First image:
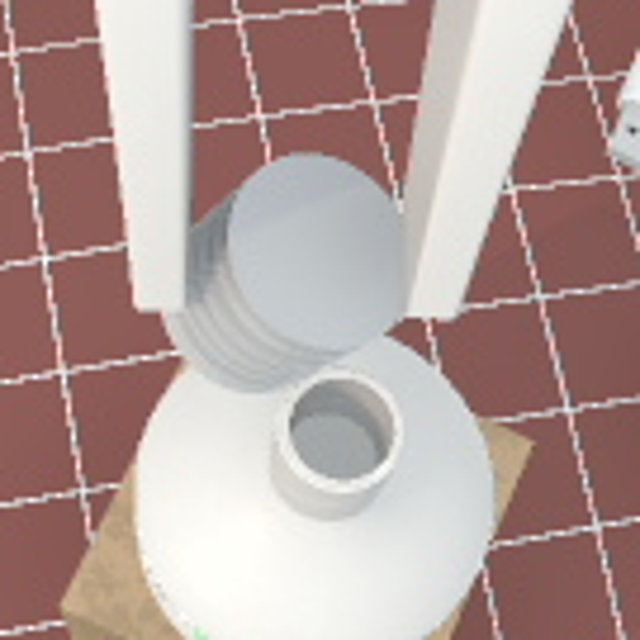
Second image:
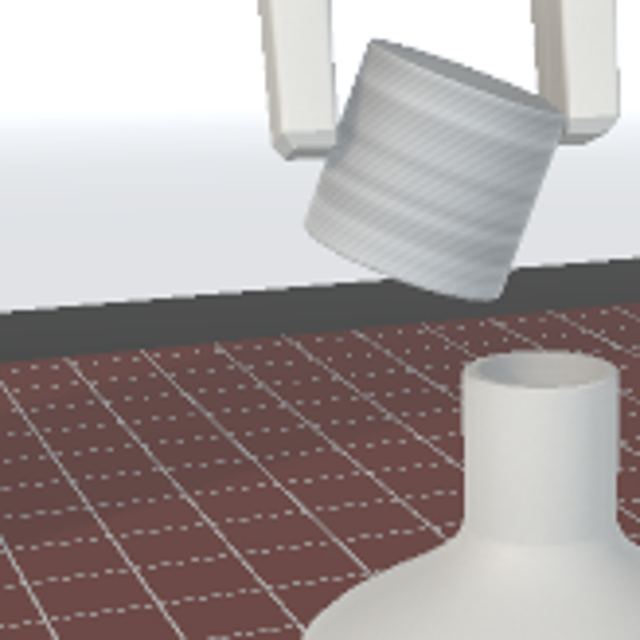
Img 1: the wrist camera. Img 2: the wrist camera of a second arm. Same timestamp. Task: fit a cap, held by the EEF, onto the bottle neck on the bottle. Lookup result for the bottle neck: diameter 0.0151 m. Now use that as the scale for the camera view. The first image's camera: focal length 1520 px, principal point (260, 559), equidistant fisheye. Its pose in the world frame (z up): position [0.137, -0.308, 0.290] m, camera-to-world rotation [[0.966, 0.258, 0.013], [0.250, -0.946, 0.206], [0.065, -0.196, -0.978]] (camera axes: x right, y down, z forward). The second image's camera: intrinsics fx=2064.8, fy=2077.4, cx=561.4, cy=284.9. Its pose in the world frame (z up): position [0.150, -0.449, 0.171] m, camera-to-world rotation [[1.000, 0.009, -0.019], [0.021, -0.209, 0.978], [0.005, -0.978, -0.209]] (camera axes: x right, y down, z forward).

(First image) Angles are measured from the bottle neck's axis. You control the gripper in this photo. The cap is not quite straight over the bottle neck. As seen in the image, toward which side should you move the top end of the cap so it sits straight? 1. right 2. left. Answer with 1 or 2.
2
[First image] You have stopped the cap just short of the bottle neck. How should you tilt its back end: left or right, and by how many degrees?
Left, 20°
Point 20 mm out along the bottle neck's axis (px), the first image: (364, 374)
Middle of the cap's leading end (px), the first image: (246, 303)
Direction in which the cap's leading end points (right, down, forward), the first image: [-0.41, 0.13, 0.90]
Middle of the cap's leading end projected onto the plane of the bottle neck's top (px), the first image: (241, 330)
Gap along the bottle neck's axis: 8.7 mm
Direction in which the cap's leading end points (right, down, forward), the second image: [-0.35, 0.92, 0.16]
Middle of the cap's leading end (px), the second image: (401, 260)
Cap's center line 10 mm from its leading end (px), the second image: (435, 167)
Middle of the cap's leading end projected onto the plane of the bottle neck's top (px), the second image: (402, 346)
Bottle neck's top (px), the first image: (342, 428)
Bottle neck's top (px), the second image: (540, 368)
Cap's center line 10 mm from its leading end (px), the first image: (283, 277)
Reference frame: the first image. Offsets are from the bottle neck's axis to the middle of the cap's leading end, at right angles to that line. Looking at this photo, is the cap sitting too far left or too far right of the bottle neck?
It's sitting too far left.
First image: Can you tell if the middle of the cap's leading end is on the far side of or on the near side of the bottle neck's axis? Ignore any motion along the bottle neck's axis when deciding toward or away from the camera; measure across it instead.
Far side
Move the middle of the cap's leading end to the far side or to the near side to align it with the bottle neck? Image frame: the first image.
Near side
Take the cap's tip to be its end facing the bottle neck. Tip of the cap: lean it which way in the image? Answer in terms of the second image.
Right
